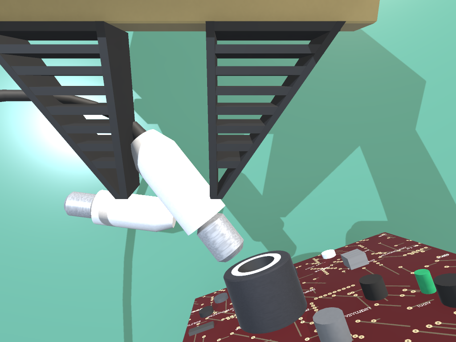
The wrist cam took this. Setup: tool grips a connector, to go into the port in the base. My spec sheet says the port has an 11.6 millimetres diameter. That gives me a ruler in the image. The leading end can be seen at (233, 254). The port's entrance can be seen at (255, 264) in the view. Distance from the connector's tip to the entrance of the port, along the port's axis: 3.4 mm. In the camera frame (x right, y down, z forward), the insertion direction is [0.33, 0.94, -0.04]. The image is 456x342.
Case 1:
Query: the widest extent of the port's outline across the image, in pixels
38

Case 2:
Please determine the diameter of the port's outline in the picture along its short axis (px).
11

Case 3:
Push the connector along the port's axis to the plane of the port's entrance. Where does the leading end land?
(237, 264)

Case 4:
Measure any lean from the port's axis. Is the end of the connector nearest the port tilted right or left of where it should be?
right

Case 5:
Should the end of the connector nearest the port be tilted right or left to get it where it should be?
left

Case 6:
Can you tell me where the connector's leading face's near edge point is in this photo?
(234, 256)

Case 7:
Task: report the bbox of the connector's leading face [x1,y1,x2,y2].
[224, 246, 242, 262]

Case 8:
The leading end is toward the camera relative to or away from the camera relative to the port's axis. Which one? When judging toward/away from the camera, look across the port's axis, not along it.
Away

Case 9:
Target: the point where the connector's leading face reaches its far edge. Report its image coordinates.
(233, 251)

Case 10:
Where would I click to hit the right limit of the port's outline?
(273, 257)

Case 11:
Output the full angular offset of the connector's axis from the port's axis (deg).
20
